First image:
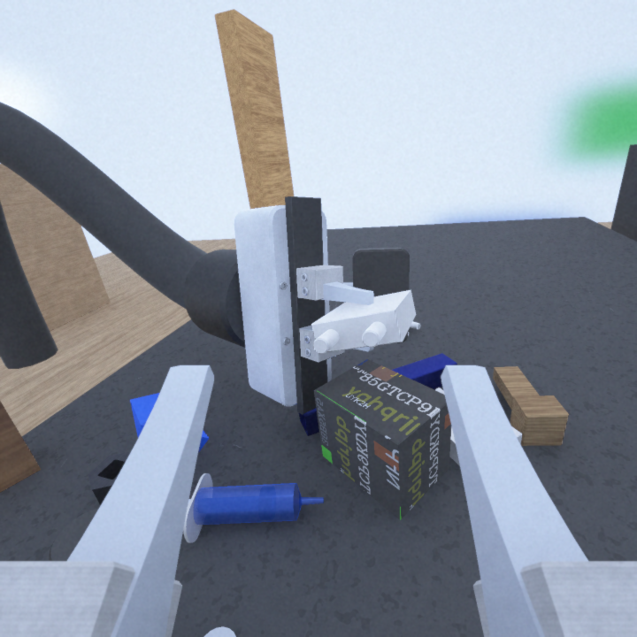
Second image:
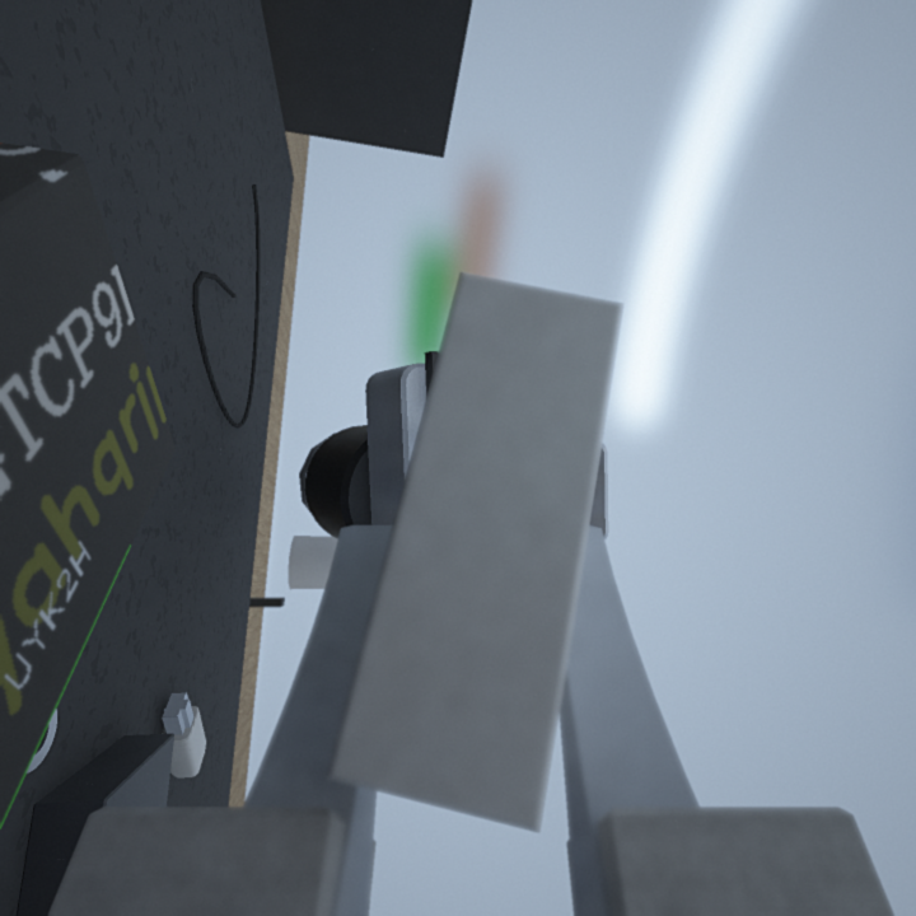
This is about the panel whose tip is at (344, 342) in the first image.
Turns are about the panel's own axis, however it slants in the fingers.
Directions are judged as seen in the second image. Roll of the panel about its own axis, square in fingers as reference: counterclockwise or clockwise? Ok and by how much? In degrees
clockwise, 12.6°
